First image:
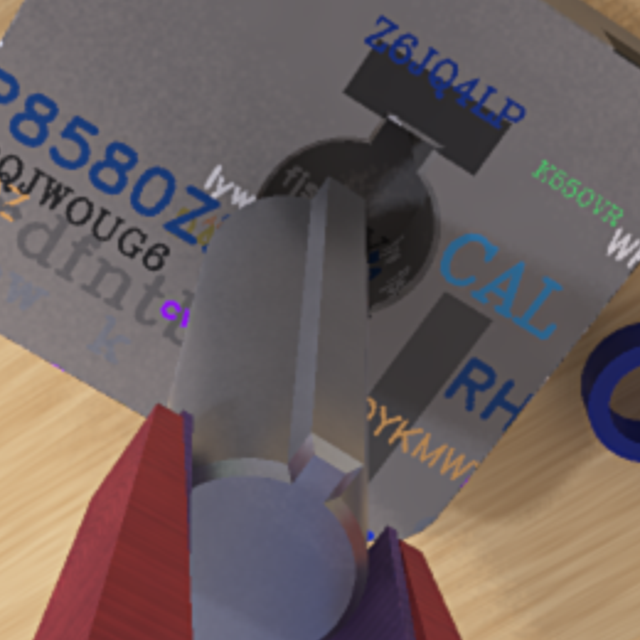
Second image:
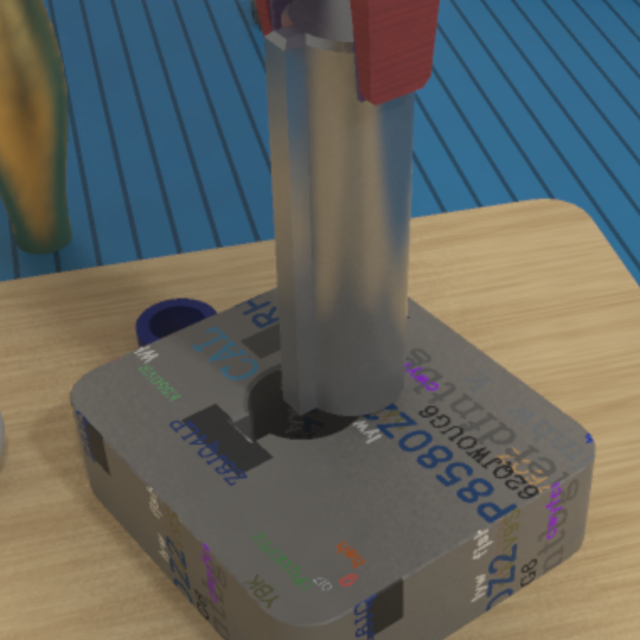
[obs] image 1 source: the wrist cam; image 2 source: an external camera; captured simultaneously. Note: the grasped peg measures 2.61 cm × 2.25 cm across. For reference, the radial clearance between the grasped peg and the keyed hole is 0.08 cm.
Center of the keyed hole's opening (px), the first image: (345, 229)
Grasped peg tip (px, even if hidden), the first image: (285, 272)
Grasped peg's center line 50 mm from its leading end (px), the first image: (266, 428)
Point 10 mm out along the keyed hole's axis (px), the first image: (347, 255)
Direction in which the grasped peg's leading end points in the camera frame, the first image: [0.08, -0.44, 0.90]
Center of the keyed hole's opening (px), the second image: (305, 398)
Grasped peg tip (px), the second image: (350, 382)
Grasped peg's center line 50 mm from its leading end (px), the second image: (350, 178)
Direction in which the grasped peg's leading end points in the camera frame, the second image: [-0.04, 0.70, 0.71]
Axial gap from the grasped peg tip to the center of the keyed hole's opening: 1.8 mm
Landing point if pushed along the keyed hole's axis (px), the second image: (351, 389)
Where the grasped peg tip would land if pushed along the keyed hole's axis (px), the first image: (285, 267)
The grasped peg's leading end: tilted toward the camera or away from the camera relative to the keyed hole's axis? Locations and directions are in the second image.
Away
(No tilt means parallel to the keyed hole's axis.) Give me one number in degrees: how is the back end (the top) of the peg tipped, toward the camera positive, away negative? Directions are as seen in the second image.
+2°
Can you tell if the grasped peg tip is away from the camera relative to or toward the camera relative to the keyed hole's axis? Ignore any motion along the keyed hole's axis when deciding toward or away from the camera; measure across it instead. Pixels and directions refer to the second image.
Away
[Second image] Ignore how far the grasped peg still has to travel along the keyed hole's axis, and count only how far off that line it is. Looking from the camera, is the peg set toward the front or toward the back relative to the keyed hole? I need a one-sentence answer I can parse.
It is set toward the back.
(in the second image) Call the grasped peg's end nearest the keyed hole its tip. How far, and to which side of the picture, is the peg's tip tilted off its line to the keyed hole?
2° to the left
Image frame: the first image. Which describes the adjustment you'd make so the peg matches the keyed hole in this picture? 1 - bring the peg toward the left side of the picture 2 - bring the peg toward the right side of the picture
2
